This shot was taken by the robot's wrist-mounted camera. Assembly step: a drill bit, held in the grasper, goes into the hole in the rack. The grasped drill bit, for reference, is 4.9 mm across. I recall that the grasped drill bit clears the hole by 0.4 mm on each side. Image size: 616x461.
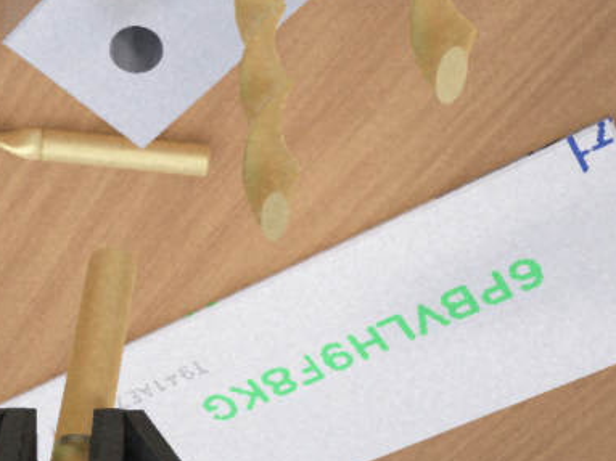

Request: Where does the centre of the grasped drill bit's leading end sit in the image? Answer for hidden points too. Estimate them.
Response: (113, 262)
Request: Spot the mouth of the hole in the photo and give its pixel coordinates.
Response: (136, 50)
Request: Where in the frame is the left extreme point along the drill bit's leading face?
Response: (93, 260)
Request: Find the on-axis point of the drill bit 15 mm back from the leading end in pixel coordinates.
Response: (94, 369)
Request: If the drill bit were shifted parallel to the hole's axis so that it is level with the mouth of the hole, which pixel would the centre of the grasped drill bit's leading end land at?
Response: (119, 118)
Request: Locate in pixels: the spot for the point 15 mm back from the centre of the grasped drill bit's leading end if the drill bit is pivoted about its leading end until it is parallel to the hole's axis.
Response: (108, 370)
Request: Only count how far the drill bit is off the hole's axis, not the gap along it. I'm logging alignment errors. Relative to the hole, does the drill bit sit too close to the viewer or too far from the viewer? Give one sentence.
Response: It sits too far from the viewer.
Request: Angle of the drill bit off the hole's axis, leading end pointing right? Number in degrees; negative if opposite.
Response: 5
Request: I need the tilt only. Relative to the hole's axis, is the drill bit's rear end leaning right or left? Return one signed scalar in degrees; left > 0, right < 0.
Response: 5
